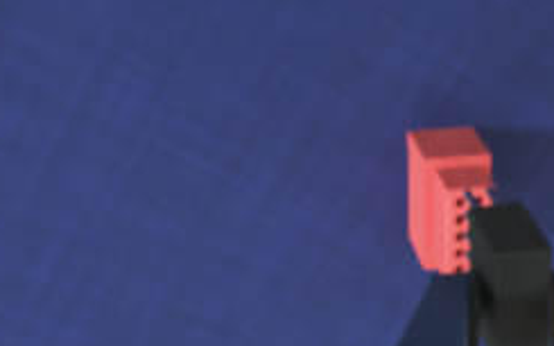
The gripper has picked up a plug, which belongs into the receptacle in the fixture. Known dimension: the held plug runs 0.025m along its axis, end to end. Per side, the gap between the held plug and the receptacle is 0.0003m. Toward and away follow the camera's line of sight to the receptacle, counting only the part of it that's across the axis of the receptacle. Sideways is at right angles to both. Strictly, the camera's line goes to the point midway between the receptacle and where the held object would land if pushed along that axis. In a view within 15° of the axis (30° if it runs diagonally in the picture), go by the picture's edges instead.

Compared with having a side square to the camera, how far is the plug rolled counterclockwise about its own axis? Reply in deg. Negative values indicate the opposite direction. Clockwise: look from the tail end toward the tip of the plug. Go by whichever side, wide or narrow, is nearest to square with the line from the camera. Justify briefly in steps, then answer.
Across its tip, its midline runs from (464, 234) to (493, 230)
Square to the camera, that would run from (465, 240) to (492, 224)
So it's rolled about 26° clockwise
Final answer: -26

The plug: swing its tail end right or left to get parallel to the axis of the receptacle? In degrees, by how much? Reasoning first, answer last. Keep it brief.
Tip at (479, 232)
20 mm back along its center line: (514, 293)
If it were straight, that would be at (514, 293)
The difference has a component of 0.0 px right
At about 7.01 px/mm, that's 0.0 / 7.01 = 0.0 mm
Its tail end leans asin(0.0 / 20) = 0° that way
Final answer: 0 deg

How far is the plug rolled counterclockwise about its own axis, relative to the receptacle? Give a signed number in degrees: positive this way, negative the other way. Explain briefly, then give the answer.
Across its tip, its midline runs from (464, 234) to (493, 230)
Matched to the receptacle, that would run from (464, 233) to (493, 231)
So it's rolled about 2° counterclockwise
Final answer: 2

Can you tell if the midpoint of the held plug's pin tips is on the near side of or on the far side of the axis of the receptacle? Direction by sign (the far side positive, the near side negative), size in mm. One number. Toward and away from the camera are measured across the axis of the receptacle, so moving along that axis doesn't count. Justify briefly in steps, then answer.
Tip at (479, 232), receptacle at (469, 236)
Gap along the axis ≈ 26.8 mm
Pushed straight in, it lands at (441, 167)
Its miss has a component of 73.8 px to the near side
Scale that way ≈ 4.84 px/mm
Offset = 73.8 / 4.84 = 15.2 mm
Final answer: -15.2
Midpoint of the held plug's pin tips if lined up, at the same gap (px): (508, 306)
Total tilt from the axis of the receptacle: 0 deg
